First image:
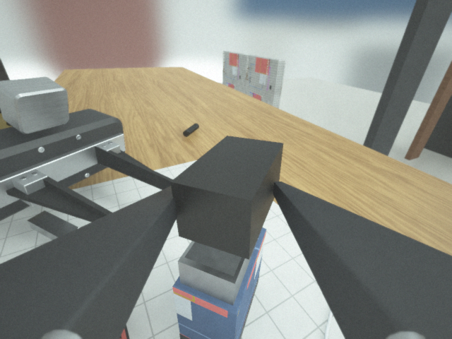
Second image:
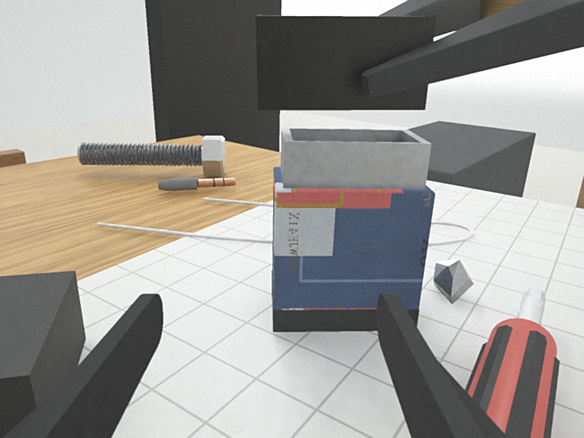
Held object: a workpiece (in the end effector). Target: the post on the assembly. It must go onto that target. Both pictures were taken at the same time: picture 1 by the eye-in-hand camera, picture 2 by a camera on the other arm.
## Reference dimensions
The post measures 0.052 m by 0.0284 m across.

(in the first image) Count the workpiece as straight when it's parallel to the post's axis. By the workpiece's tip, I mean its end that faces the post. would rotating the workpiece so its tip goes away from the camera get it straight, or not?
yes
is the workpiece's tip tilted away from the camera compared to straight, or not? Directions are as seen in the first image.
no
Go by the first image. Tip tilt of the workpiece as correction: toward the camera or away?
As correction, the tip should be tilted 2° away from the camera.
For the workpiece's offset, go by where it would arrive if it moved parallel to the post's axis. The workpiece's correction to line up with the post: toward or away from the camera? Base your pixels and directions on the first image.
Toward
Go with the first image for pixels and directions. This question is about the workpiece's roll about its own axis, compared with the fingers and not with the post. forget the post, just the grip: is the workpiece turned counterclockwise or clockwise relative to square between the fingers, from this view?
clockwise
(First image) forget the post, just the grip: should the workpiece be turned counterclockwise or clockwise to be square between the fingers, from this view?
counterclockwise
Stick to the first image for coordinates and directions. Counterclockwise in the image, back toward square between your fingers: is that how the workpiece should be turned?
Yes
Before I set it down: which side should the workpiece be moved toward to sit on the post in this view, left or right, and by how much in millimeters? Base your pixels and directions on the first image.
Left, 4.1 millimeters
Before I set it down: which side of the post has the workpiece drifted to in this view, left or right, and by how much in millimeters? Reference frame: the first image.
Right, 4.1 millimeters
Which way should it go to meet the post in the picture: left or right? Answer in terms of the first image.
Left
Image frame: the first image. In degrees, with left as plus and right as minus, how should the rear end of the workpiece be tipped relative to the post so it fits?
-3°
